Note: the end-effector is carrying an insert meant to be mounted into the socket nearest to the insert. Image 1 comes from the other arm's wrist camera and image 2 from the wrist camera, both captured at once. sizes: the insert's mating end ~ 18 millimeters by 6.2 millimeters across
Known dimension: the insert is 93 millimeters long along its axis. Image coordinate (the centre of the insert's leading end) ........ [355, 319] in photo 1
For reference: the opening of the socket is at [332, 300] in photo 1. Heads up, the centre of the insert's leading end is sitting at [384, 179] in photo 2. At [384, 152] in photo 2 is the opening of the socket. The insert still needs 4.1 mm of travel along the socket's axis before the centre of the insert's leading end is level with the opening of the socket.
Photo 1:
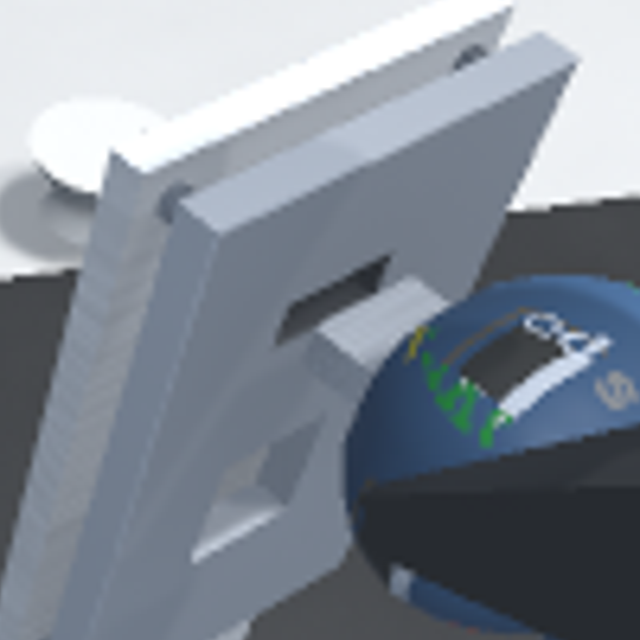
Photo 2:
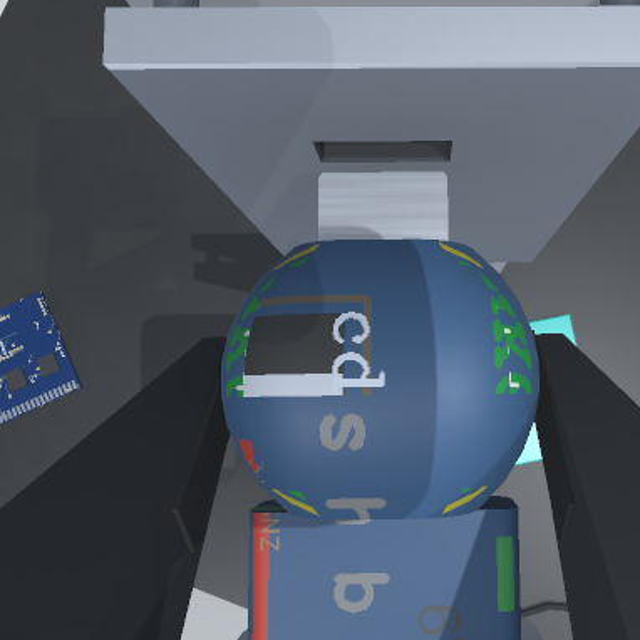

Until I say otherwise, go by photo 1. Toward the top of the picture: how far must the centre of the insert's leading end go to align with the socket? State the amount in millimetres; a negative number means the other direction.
0.0
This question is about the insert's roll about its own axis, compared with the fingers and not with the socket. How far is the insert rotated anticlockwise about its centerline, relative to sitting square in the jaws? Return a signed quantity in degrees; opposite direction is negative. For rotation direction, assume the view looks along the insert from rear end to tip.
0.0
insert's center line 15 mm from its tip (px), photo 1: [443, 387]
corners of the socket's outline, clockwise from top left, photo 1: [289, 307], [390, 255], [373, 295], [274, 346]
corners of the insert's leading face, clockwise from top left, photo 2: [322, 172], [444, 171], [442, 185], [328, 186]
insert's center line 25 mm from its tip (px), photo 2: [385, 351]
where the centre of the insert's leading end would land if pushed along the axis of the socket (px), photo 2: [384, 152]
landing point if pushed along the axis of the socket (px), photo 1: [332, 300]
